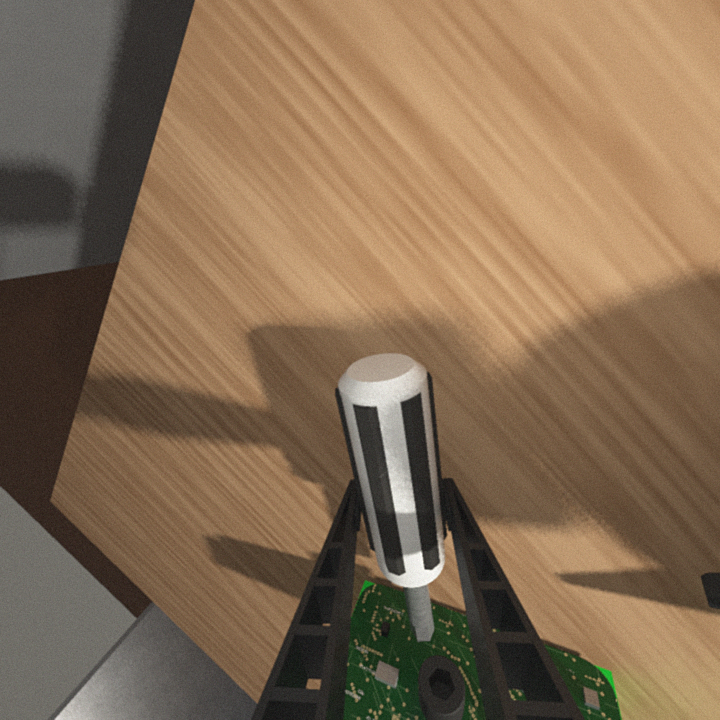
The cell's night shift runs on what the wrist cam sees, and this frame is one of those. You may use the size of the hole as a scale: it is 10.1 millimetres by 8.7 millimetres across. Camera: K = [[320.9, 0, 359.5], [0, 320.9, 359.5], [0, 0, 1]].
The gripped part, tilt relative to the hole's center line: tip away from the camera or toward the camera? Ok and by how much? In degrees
toward, 1°
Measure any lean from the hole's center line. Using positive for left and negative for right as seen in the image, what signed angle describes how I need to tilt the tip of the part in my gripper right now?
5°
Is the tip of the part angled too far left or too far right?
Too far right
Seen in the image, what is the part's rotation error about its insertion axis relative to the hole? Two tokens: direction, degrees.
anticlockwise 18
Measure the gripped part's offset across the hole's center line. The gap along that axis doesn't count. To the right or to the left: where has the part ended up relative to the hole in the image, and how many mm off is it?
To the left, 7.0 mm
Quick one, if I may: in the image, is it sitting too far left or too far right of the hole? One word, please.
left
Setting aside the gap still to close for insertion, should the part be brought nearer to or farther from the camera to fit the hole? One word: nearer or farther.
nearer
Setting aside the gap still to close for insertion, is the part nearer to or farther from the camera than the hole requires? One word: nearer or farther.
farther
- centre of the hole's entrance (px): (441,683)
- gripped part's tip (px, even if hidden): (422,630)
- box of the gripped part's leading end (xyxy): [413, 620, 432, 640]
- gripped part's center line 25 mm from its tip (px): (416,590)
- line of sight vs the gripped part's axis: 27°
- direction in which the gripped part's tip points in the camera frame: [0.17, 0.91, 0.37]
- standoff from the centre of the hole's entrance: 6.4 mm
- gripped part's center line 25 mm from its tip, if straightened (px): (421,592)
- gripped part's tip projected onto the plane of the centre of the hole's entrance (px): (422,638)
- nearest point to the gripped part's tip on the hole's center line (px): (441,674)
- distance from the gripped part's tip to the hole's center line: 14.7 mm
